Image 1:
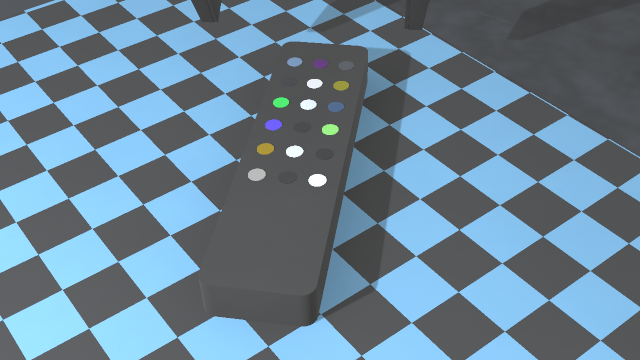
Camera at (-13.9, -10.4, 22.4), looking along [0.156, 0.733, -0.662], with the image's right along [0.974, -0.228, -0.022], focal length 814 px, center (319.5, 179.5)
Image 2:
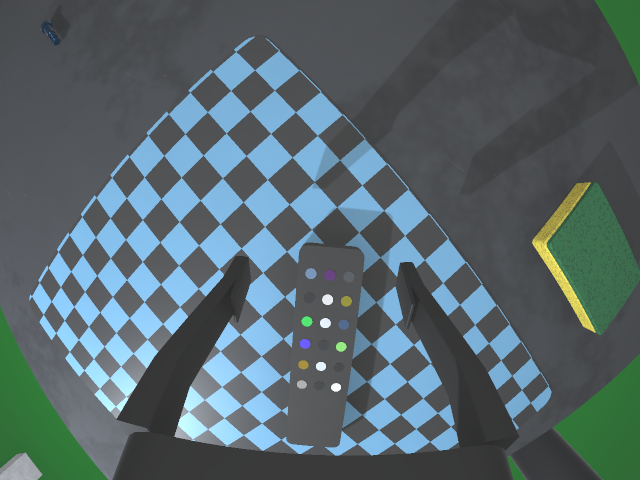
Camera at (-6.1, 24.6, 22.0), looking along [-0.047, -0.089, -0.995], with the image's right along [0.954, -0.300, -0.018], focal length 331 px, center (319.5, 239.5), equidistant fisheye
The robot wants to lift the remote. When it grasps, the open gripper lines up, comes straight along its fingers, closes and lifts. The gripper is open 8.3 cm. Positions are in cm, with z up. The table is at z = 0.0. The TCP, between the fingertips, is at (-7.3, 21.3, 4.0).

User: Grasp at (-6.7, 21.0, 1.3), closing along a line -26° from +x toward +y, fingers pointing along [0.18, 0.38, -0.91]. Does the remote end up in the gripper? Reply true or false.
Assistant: true
